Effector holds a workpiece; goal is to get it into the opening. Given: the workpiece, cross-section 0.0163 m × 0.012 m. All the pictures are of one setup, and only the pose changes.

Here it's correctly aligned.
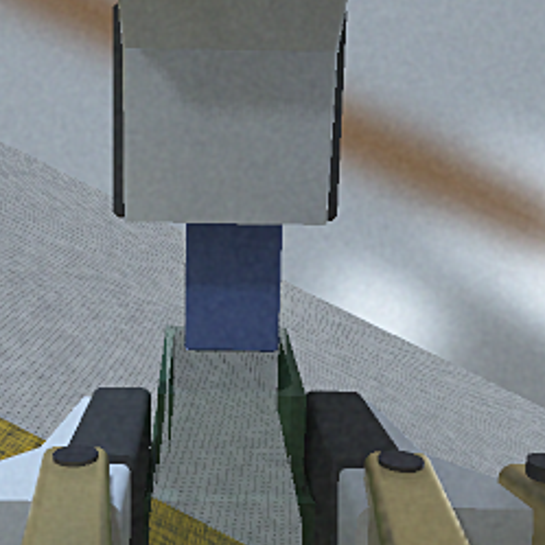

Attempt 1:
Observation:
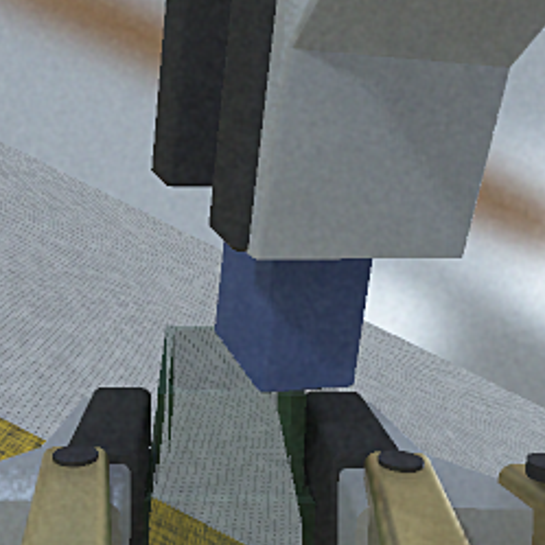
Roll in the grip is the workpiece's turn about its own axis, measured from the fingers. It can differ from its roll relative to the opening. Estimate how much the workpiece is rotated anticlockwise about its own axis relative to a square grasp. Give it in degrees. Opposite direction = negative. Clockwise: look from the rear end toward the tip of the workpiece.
0
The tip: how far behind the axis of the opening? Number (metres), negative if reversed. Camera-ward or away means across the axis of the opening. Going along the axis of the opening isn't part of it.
-0.0112
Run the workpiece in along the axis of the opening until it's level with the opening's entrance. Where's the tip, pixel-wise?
[278, 396]

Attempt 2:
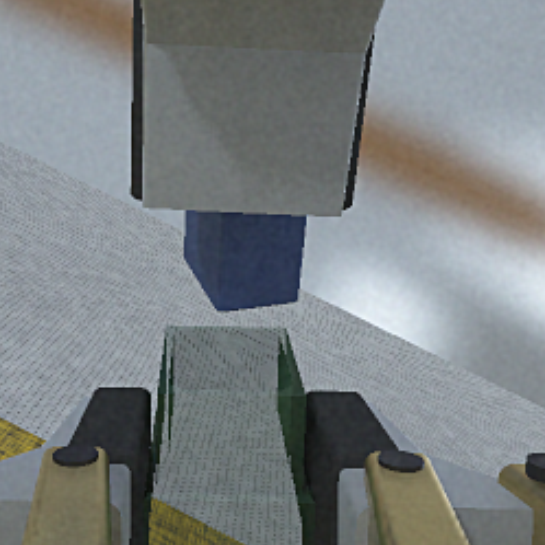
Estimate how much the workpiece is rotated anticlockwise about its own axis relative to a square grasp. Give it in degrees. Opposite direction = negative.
+18
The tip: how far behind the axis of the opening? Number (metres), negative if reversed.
+0.0058
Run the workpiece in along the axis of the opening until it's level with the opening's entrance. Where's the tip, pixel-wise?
[236, 340]

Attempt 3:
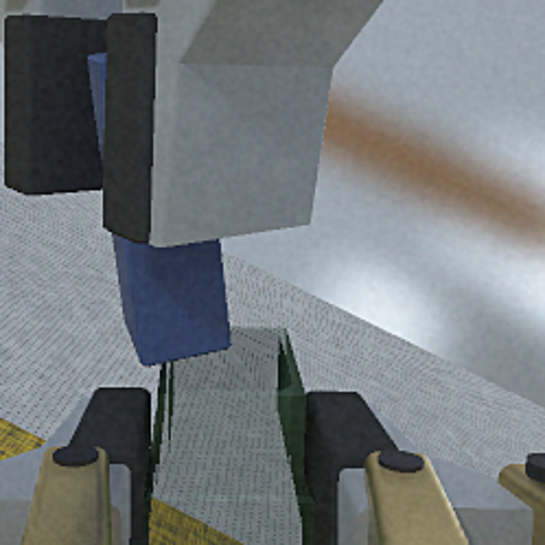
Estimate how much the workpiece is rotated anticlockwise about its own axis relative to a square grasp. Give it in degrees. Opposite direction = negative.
-23
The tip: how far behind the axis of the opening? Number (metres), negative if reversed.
-0.0003
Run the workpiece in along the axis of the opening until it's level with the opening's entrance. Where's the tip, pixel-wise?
[174, 356]

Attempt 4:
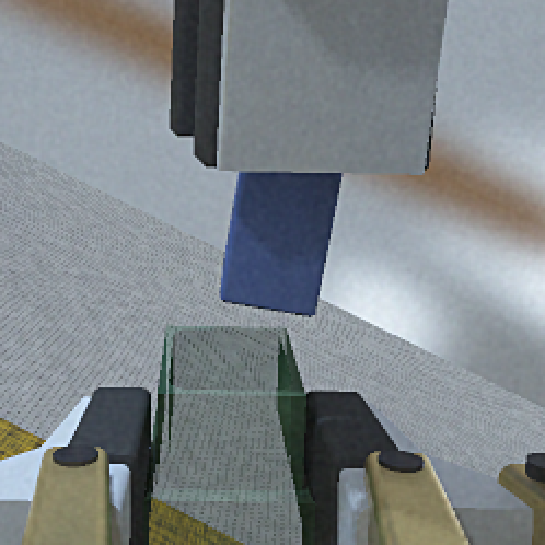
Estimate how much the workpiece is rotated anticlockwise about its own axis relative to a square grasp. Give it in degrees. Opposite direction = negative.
-12
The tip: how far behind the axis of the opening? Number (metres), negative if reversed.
-0.0019
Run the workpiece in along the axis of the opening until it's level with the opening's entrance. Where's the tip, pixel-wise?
[262, 364]

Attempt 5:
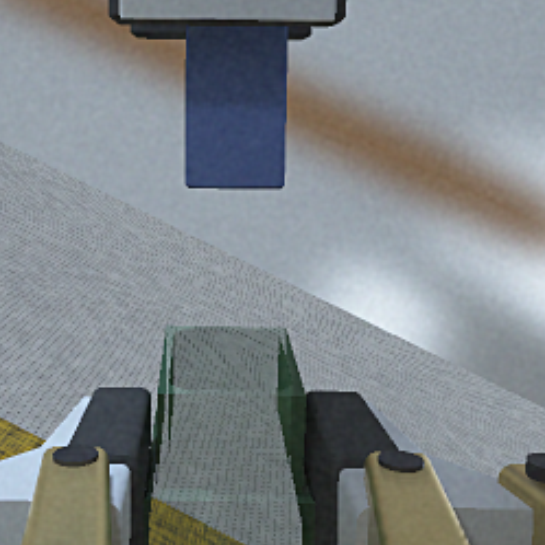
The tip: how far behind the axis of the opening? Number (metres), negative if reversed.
-0.0023
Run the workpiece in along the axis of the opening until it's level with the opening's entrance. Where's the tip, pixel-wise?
[228, 363]

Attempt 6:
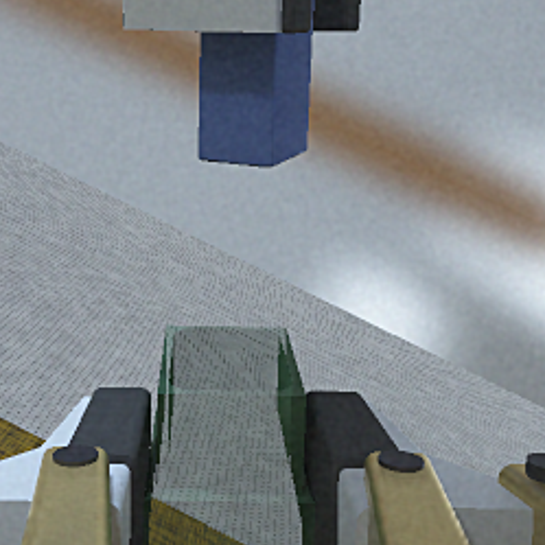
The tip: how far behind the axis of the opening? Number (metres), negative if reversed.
+0.0169
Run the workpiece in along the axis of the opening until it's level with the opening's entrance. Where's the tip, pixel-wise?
[250, 314]
